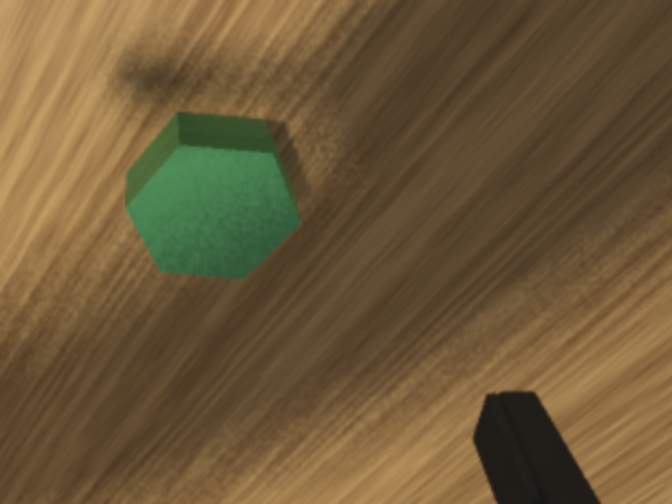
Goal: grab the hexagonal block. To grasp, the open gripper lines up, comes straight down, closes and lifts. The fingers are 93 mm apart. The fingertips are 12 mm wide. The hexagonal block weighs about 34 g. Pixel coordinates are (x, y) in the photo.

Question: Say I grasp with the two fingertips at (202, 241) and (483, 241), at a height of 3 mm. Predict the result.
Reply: A finger hits the hexagonal block on the way in.
